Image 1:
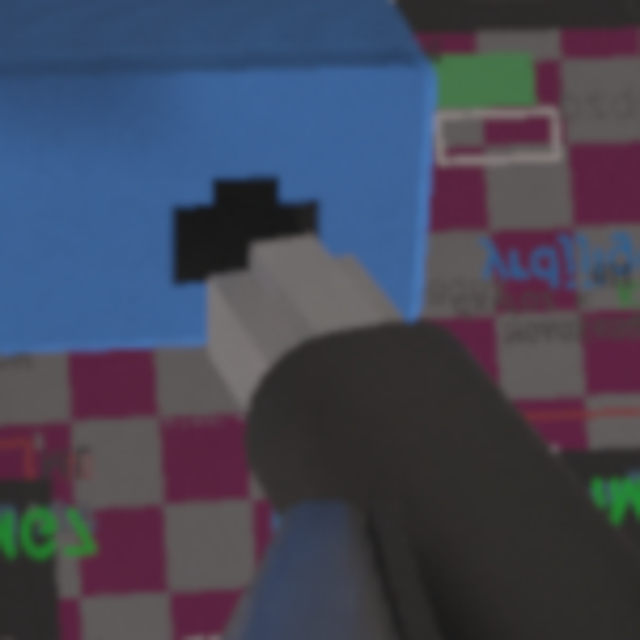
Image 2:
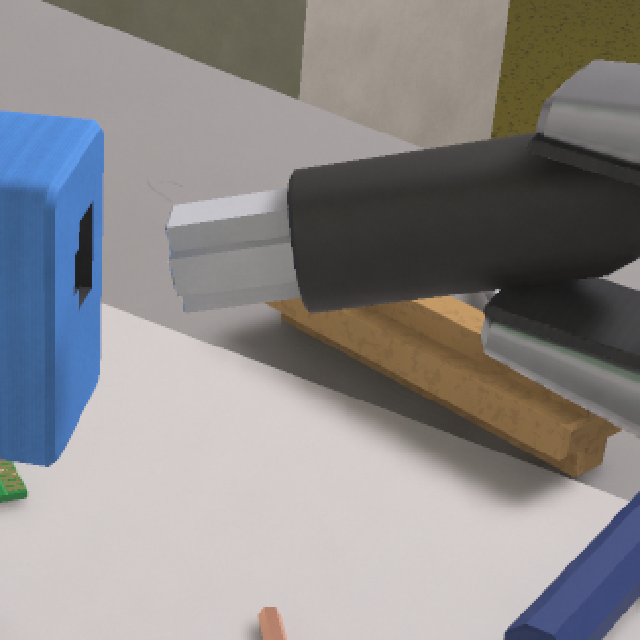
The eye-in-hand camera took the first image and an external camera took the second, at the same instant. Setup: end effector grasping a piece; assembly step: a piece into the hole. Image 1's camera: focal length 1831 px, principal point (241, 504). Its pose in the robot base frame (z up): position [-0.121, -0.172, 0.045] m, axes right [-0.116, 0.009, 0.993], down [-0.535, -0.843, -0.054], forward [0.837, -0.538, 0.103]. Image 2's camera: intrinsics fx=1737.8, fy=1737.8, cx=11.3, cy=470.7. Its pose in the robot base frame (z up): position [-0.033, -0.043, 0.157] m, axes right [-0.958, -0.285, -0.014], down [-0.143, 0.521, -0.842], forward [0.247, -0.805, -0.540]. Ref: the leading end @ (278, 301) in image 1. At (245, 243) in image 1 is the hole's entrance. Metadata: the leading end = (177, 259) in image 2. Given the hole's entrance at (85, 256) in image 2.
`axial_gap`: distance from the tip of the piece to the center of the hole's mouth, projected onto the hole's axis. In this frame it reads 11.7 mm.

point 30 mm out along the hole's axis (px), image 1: (297, 426)
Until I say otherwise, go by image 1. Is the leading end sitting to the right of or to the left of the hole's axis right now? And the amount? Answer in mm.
1.2 mm right
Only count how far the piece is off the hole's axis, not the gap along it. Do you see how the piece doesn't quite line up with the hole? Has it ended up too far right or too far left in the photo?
It's ended up too far right.
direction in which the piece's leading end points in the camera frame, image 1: [-0.34, -0.58, 0.74]
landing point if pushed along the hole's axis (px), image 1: (259, 238)
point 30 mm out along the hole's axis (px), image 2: (326, 284)
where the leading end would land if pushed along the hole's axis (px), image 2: (85, 249)
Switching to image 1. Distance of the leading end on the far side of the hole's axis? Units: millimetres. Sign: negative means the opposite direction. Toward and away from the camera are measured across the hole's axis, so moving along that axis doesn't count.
0.0
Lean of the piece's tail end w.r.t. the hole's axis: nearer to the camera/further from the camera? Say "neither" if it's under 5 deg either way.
further
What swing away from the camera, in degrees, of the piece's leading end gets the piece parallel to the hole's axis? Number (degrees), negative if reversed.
8.4
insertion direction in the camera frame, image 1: [-0.12, -0.54, 0.84]
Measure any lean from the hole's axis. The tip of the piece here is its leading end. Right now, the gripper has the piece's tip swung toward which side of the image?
Left
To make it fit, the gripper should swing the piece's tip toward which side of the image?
Right
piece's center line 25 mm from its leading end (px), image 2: (382, 230)
